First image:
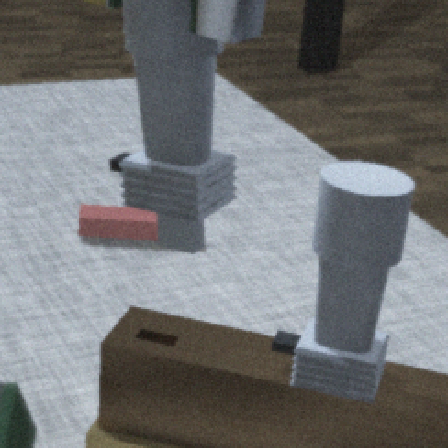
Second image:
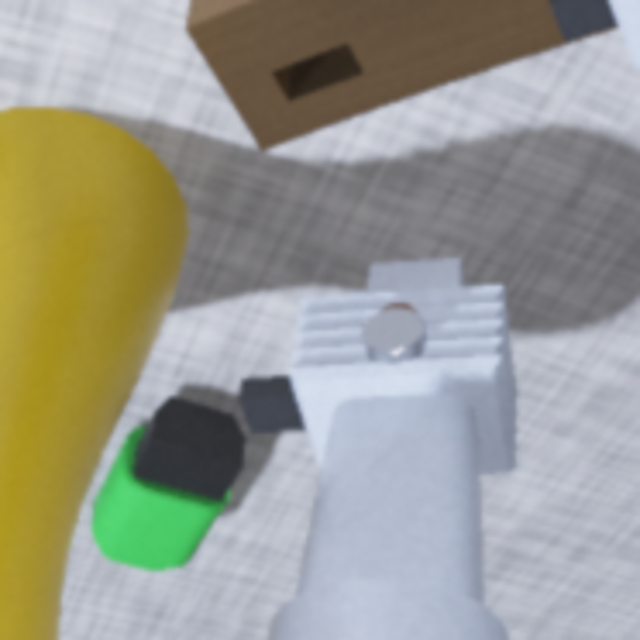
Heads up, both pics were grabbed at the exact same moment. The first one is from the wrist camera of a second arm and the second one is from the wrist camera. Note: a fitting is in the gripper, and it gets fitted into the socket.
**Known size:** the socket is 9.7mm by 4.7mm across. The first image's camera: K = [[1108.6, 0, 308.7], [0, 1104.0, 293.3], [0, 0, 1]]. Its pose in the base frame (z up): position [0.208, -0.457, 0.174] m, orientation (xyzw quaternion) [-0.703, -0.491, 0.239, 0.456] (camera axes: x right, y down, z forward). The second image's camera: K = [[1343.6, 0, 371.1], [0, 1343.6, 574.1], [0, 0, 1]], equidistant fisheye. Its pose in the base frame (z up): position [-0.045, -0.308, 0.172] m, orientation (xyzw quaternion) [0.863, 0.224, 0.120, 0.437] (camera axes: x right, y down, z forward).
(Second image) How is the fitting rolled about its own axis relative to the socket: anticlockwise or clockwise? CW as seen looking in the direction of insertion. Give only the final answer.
clockwise
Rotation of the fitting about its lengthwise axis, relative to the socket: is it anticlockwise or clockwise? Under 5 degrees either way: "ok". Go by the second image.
clockwise
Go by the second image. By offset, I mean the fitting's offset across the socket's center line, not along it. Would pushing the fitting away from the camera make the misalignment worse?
Yes
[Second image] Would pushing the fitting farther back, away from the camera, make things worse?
Yes
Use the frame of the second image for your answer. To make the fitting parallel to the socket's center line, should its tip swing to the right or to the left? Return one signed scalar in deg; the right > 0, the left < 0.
-5
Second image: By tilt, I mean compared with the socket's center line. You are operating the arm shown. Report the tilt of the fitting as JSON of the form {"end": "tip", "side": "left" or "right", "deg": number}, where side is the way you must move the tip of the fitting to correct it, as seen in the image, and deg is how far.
{"end": "tip", "side": "left", "deg": 5}
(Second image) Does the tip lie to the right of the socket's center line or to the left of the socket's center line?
right
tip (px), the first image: (181, 246)
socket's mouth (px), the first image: (157, 337)
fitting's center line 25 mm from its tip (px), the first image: (177, 136)
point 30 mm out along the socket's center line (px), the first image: (163, 223)
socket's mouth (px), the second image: (317, 72)
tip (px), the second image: (418, 274)
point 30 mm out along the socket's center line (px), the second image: (312, 234)
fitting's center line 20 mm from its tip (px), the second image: (406, 422)
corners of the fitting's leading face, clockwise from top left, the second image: (372, 263), (458, 257), (463, 286), (379, 291)
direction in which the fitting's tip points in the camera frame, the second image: [0.08, -0.83, 0.56]
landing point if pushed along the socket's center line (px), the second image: (408, 111)
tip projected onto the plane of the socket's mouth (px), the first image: (174, 363)
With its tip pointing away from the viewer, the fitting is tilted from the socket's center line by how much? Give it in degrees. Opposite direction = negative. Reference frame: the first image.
-2
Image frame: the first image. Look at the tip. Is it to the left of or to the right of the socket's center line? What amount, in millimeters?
right, 4.3 mm
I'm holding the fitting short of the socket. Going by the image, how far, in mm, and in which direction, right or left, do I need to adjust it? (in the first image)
4.3 mm, left
